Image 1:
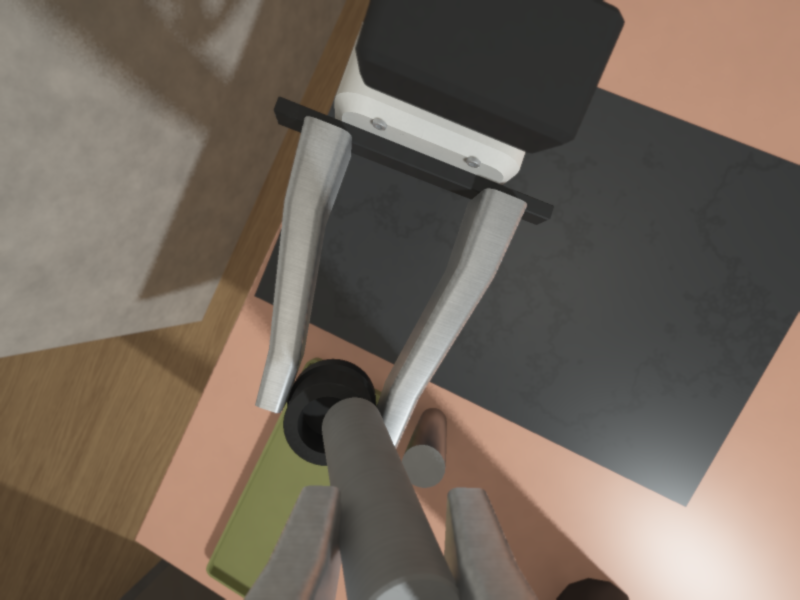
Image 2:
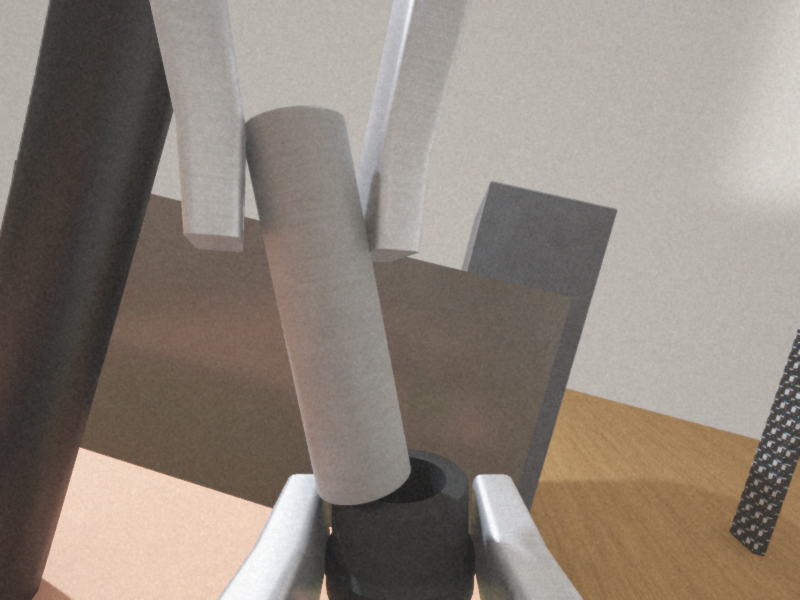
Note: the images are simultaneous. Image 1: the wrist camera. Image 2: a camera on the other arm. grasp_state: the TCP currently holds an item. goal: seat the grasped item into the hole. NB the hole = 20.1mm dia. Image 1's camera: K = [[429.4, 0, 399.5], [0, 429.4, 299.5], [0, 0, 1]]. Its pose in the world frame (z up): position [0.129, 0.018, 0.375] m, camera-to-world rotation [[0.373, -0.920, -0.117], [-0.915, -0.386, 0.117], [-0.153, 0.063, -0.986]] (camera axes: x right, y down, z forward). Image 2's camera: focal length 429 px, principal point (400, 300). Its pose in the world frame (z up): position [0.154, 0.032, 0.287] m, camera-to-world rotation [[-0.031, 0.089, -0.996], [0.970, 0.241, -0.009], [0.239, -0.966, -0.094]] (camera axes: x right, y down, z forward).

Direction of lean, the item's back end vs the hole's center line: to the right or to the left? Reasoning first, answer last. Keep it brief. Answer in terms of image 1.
Tip at (352, 425)
50 mm back along its center line: (384, 534)
If it were straight, that would be at (343, 529)
The difference has a component of 41.3 px to the right
At about 4.62 px/mm, that's 41.3 / 4.62 = 8.9 mm
Its back end leans asin(8.9 / 50) = 10° that way, so its tip points to the left
=> right

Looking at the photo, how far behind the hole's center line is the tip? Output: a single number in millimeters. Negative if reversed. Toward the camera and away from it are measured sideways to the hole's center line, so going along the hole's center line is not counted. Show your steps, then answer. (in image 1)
Image 1: tip at (352, 425), hole at (328, 425)
Image 2: tip at (364, 476), hole at (400, 477)
Let g be the gap along the axis, d the offset away from image 1's camera, and s the offset to the right in image 1
s ≈ 7.9 mm
In image 1 it looks -1.3 mm out along the axis: 0.43 g + 0.9 d - 0.06 s = -1.3
In image 2 it looks 0.2 mm out along the axis: 0.89 g + 0.45 d - 0.09 s = 0.2
Solving: g = 2.0 mm, d = -1.9 mm
=> -1.9

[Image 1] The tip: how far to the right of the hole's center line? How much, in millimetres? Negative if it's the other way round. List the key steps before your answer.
Tip at (352, 425), hole at (328, 425)
Gap along the axis ≈ 1.9 mm
Pushed straight in, it lands at (352, 423)
Its miss has a component of 24.0 px to the right
Scale that way ≈ 3.02 px/mm
Offset = 24.0 / 3.02 = 7.9 mm
=> 7.9

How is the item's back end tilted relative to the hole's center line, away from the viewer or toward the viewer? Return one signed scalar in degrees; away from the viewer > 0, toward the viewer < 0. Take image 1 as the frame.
1
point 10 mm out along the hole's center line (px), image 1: (324, 439)
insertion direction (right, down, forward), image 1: [-0.07, -0.15, 0.99]
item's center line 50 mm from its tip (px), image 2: (316, 238)
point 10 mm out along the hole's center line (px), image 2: (400, 432)
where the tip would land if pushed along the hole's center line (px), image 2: (364, 485)

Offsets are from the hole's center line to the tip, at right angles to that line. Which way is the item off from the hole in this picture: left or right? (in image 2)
left

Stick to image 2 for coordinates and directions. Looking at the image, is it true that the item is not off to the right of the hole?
Yes
